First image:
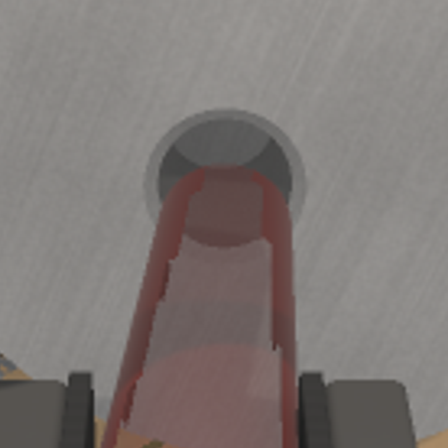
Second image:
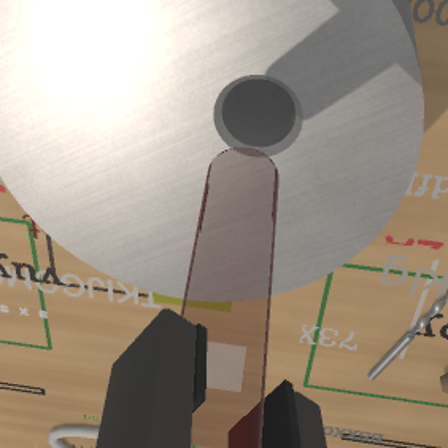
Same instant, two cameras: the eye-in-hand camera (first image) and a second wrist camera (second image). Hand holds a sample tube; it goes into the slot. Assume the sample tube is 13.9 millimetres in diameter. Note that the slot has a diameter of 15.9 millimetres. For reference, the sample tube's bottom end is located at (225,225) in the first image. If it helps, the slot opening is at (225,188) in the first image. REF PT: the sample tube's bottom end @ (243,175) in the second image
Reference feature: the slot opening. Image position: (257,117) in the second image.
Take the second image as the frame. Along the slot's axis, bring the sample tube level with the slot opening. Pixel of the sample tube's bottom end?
(253,124)
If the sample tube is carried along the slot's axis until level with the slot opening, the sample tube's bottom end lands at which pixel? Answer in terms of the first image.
(221,173)
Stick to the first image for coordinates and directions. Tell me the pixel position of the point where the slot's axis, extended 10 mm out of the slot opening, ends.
(226,214)
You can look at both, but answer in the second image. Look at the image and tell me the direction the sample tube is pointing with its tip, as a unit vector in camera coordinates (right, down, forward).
[0.10, -0.72, 0.69]
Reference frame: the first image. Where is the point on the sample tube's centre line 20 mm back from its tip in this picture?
(217,293)
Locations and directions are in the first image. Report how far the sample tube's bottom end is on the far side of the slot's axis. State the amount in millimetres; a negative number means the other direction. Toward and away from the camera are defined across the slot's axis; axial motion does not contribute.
-1.9
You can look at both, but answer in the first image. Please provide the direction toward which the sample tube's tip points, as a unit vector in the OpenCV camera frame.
[0.05, -0.36, 0.93]
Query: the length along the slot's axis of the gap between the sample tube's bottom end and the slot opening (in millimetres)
19.5
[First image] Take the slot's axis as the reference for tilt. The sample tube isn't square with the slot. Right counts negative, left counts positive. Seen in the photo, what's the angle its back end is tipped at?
3°
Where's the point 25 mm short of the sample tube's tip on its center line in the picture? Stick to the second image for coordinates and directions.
(232,261)
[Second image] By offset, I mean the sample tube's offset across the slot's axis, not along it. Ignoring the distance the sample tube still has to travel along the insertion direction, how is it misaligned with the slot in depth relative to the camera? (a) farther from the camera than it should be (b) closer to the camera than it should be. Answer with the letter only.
a
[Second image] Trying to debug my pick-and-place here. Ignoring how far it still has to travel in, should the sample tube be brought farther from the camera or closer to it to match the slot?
Closer
